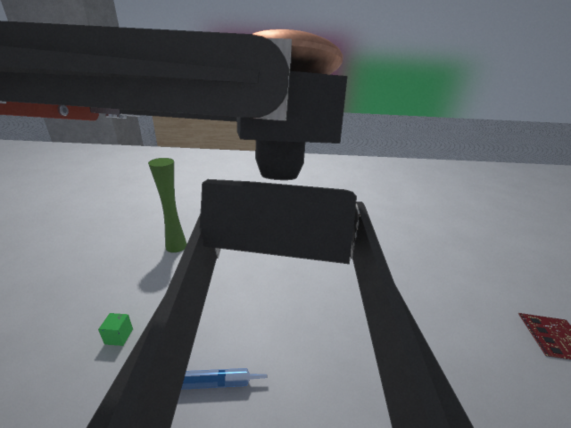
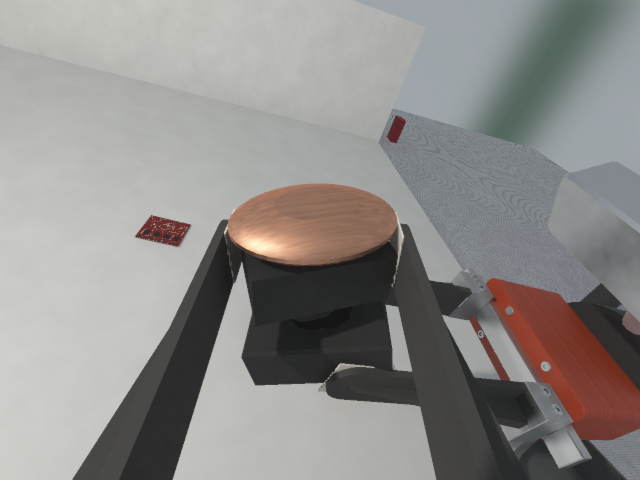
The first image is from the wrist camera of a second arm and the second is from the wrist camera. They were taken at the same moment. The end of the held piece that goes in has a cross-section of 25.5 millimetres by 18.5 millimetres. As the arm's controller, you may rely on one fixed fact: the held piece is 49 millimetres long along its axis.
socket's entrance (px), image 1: (279, 184)
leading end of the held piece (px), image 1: (278, 175)
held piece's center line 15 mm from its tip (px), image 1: (280, 137)
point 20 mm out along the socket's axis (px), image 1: (283, 133)
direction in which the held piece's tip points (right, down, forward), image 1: [-0.05, 0.95, 0.31]
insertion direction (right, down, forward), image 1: [-0.08, 0.99, 0.11]
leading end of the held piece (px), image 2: (309, 306)
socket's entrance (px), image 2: (319, 308)
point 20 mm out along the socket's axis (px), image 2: (312, 273)
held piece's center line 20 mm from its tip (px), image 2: (312, 270)
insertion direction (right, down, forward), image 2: [0.14, 0.78, 0.61]
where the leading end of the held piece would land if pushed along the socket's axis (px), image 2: (310, 311)
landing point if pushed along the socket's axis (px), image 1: (277, 184)
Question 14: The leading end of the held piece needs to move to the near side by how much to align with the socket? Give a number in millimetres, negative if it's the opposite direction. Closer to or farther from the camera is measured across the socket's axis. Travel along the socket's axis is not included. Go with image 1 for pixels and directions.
4
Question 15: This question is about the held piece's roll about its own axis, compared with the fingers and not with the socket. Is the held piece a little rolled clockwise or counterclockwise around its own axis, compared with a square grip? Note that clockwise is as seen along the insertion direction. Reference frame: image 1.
counterclockwise
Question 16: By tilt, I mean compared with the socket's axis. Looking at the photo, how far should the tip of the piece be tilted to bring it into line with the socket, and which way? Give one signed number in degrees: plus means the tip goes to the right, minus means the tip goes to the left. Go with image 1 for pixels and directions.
-1.9°
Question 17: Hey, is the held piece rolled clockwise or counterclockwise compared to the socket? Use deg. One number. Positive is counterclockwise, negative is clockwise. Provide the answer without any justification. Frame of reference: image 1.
19.9
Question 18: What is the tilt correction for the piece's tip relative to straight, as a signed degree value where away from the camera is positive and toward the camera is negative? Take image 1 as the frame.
-11.7°
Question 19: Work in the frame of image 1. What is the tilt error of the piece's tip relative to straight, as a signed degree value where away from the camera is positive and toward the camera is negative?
+11.7°
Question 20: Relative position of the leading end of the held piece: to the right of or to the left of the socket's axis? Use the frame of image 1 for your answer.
left
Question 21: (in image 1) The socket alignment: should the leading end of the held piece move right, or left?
right
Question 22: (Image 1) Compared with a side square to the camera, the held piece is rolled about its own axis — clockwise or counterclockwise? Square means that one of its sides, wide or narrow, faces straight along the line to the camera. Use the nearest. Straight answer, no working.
counterclockwise
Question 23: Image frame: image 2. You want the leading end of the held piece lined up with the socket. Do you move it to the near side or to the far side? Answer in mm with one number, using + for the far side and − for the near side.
1
